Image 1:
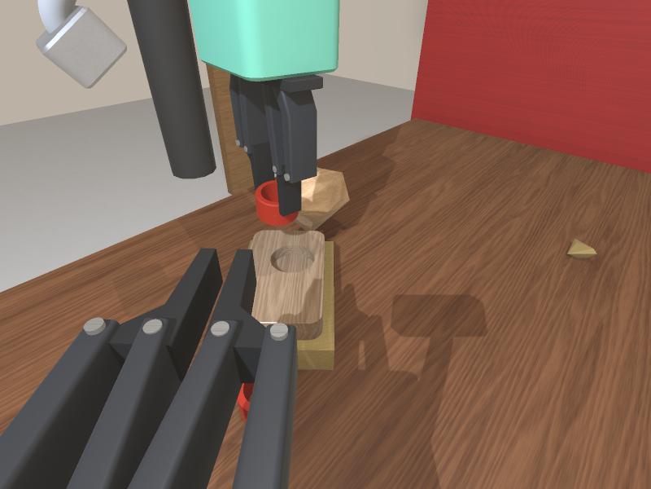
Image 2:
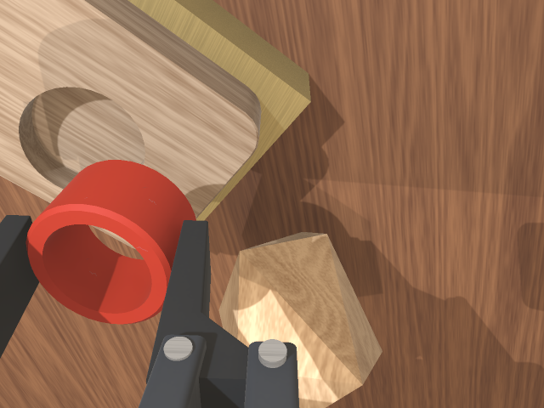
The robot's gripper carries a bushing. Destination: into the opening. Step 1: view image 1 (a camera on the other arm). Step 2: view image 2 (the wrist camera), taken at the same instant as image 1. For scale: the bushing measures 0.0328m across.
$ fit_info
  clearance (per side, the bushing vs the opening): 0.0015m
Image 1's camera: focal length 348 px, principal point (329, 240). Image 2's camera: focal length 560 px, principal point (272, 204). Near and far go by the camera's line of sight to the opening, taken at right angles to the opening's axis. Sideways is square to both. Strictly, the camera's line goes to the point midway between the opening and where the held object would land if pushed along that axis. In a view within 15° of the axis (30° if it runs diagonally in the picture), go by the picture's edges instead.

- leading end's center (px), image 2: (131, 219)
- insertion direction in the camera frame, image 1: [-0.01, 0.81, 0.58]
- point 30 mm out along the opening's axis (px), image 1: (290, 227)
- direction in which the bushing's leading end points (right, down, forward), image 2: [0.18, -0.54, 0.82]
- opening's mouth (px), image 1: (292, 258)
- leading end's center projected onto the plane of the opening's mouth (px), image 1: (280, 244)
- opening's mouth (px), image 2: (82, 144)
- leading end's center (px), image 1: (277, 211)
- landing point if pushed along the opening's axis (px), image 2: (157, 150)

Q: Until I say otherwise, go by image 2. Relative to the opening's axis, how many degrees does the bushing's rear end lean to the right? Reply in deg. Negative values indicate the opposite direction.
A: -9
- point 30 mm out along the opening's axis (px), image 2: (46, 206)
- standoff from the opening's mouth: 32.8 mm
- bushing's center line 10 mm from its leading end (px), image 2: (114, 244)
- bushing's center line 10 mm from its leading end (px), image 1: (277, 201)

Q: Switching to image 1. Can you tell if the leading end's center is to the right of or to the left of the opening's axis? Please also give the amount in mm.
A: left, 9.0 mm
